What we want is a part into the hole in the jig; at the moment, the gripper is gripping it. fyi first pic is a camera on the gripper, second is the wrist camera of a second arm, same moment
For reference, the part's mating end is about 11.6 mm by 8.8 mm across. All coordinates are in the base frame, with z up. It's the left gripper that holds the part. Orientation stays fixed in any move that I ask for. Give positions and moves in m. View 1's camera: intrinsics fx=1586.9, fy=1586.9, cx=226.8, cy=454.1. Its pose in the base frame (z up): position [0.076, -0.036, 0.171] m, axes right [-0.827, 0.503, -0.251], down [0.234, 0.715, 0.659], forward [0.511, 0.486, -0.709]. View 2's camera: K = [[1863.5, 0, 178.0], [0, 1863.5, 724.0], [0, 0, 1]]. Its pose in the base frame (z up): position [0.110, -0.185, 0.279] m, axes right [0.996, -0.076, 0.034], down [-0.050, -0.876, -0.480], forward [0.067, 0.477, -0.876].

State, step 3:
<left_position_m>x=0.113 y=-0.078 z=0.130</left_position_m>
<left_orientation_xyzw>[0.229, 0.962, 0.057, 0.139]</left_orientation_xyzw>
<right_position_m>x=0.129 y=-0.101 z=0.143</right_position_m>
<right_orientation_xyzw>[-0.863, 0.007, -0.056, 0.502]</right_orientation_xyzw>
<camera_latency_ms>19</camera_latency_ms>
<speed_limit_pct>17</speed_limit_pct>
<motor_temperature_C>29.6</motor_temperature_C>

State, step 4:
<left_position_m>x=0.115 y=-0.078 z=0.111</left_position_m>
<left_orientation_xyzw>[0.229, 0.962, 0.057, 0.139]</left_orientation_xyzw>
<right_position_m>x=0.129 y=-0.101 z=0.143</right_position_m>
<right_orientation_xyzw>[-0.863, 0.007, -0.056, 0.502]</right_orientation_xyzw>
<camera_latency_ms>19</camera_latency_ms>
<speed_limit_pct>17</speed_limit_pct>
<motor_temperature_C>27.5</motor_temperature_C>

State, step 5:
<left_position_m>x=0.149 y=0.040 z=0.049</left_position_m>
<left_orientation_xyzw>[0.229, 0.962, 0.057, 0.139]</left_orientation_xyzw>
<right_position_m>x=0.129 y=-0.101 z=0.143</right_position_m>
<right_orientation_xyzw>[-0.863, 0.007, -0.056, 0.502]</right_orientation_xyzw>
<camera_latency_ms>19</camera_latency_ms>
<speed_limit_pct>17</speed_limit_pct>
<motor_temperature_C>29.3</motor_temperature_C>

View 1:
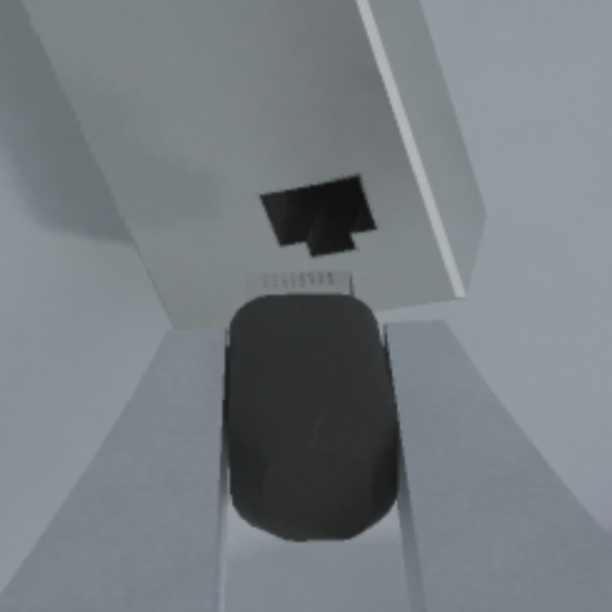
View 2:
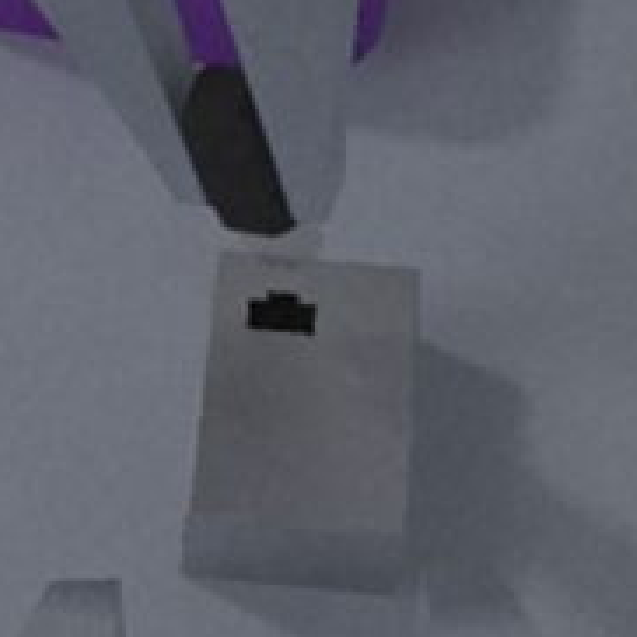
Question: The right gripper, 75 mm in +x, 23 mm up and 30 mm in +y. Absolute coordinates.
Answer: x=0.204 y=-0.071 z=0.166
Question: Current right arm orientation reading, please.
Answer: [-0.863, 0.007, -0.056, 0.502]
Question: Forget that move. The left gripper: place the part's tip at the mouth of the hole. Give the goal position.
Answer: x=0.149 y=0.038 z=0.035
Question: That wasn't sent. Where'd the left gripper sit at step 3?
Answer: x=0.113 y=-0.078 z=0.130
